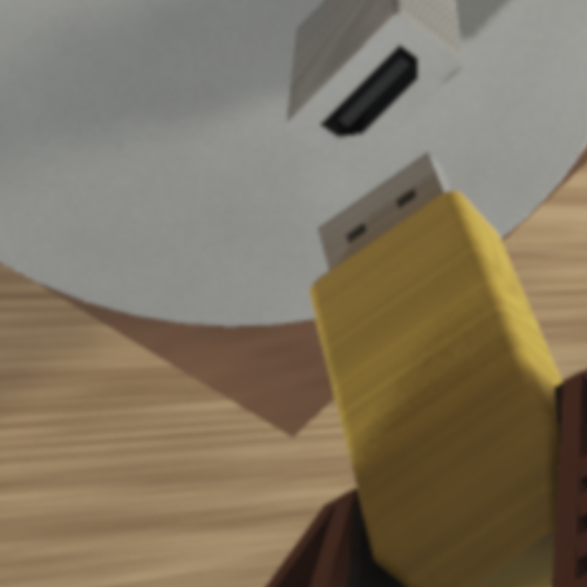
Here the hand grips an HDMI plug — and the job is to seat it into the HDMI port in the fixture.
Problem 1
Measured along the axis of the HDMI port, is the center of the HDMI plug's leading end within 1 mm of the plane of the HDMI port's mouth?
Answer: No
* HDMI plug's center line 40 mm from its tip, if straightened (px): (389, 519)

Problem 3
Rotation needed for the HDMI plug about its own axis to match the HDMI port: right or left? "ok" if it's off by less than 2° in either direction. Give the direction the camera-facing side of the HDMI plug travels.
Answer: Left
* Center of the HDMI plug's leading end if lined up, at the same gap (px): (375, 194)
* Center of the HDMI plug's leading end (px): (383, 199)
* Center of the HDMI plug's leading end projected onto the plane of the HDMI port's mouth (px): (381, 101)

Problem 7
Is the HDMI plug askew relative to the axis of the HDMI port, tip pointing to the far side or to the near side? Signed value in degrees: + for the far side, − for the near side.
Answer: -6

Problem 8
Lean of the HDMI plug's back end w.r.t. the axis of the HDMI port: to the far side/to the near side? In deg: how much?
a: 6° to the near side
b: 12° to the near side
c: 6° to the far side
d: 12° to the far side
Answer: c

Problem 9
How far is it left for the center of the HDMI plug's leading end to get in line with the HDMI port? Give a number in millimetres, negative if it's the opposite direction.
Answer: 0.9

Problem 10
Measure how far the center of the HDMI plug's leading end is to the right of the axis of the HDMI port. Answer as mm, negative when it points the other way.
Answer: 0.9
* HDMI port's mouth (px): (374, 95)
